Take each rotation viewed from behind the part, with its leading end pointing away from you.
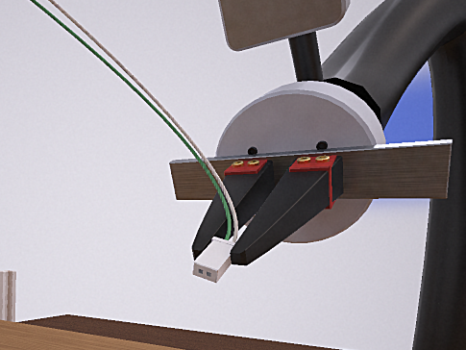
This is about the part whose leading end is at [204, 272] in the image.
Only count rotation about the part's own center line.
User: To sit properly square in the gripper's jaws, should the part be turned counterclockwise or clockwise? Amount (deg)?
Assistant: 15.1° clockwise
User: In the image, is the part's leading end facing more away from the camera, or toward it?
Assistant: toward
